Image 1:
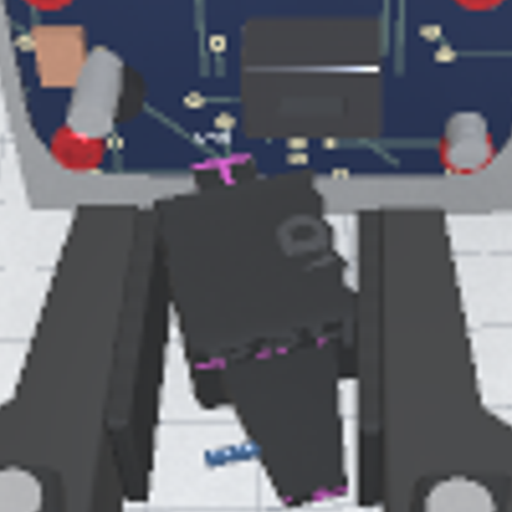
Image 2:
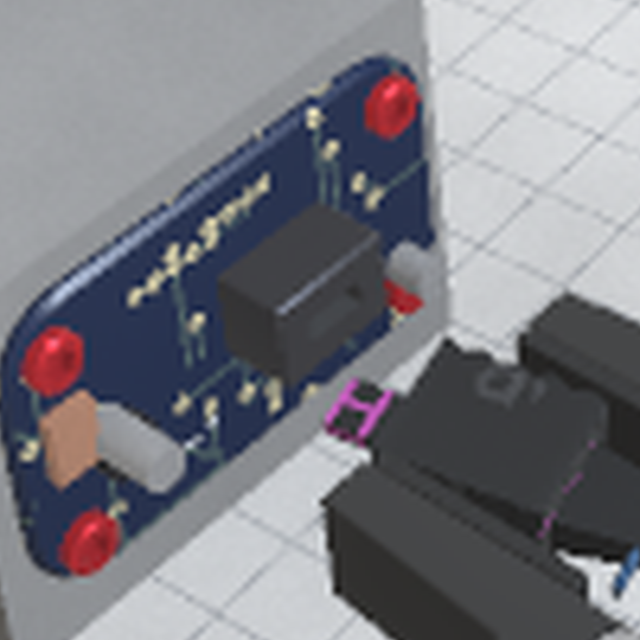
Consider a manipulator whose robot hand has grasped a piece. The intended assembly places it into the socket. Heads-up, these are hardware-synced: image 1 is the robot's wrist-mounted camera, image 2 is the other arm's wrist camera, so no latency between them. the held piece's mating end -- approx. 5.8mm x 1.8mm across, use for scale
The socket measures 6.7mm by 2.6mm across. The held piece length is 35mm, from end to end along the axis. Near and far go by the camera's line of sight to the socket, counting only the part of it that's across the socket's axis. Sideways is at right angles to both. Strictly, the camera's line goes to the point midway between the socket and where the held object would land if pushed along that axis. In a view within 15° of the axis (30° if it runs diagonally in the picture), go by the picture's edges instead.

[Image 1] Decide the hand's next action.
Swing the piece's rear end 16.2° left and 4.8° closer to the camera, pivoting on its tip. Move the piece 8.1 mm right and 1.2 mm closer to the camera. Then slide it straight in.
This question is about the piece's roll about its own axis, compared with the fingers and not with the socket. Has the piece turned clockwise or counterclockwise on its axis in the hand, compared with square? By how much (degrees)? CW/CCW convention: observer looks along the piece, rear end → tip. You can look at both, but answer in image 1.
clockwise, 0.9°
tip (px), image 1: [222, 164]
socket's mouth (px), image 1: [311, 105]
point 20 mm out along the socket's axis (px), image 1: [305, 258]
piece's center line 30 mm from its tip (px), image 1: [300, 441]
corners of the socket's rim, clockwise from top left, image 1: [277, 96], [345, 96], [345, 115], [278, 115]
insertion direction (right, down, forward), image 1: [0.00, -0.61, 0.79]
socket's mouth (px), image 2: [335, 312]
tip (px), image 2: [338, 404]
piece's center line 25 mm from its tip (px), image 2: [599, 506]
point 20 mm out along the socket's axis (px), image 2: [501, 409]
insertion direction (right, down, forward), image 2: [-0.73, -0.35, 0.58]
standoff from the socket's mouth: 8.0 mm
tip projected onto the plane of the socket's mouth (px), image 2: [273, 364]
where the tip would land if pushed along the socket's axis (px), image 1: [228, 108]
